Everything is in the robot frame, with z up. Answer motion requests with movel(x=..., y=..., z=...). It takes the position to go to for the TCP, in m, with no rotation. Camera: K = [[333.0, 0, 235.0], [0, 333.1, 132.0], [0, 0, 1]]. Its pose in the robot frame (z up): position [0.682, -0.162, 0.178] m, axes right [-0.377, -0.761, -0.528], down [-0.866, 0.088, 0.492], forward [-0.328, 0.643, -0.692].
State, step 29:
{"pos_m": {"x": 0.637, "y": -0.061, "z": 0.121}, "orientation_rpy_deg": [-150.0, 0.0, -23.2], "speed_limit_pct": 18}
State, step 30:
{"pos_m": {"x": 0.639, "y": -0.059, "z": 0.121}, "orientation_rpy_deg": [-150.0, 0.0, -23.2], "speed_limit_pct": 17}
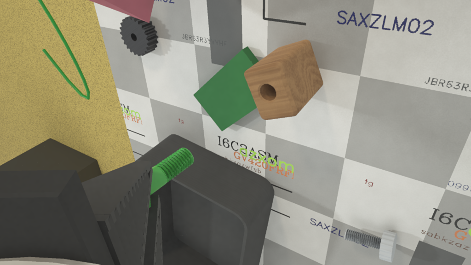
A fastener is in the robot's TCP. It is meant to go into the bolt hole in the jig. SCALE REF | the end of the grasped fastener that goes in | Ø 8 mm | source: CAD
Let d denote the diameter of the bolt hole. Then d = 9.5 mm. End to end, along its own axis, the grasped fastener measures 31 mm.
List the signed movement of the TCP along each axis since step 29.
{"x": 0.002, "y": 0.002, "z": 0.000}
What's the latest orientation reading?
[-150.0, 0.0, -23.2]
